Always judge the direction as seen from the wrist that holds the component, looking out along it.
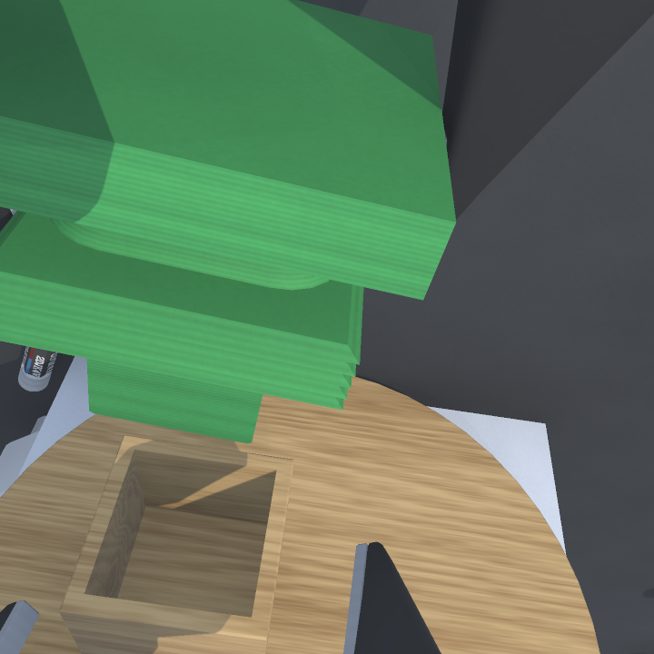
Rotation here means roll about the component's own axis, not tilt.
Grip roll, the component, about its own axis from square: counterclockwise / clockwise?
Clockwise
